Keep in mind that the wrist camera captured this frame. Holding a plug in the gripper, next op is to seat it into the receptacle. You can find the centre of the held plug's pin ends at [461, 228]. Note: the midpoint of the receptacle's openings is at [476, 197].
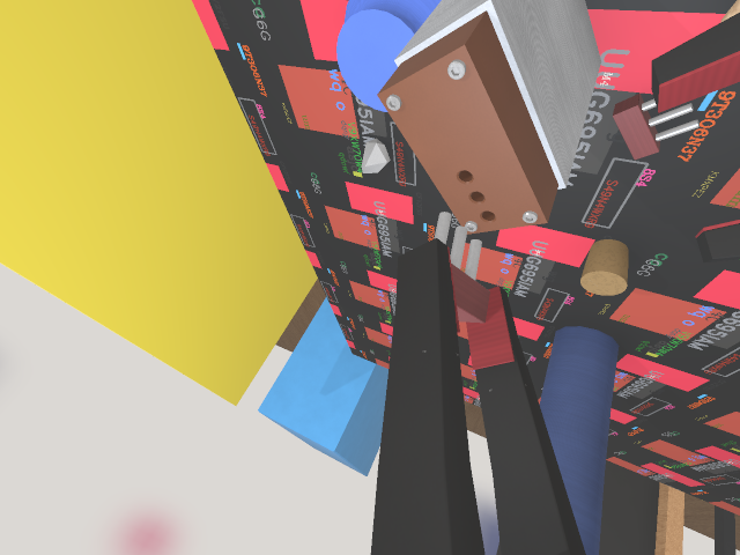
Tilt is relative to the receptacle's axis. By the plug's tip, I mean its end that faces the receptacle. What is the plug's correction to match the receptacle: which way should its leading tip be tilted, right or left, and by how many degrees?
Right, 11 degrees

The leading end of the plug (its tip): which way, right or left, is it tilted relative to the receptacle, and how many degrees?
Left, 11°

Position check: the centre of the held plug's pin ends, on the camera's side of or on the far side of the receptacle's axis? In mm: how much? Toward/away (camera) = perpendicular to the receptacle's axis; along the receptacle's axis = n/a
camera's side, 4.3 mm

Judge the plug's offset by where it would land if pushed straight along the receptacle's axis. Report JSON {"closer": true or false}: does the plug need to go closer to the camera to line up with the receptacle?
{"closer": false}

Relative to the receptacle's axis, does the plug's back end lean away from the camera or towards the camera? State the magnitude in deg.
away, 13°

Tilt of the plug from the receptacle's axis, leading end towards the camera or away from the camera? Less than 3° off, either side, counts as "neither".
towards

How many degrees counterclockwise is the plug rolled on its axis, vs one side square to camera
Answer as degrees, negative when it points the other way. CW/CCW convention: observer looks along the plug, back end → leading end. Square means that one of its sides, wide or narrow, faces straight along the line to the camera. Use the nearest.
36

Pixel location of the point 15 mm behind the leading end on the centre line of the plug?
[455, 262]

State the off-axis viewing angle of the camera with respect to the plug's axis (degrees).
63°

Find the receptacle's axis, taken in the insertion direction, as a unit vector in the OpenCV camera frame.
[0.43, -0.78, 0.46]

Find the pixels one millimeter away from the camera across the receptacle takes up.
1.7

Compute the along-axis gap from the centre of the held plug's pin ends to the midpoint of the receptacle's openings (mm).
23.3 mm

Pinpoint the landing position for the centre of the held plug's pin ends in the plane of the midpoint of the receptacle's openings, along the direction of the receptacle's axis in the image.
[478, 190]

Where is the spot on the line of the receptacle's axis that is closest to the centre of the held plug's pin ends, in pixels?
[460, 235]

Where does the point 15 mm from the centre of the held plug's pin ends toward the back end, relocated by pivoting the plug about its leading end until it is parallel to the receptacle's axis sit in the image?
[449, 256]
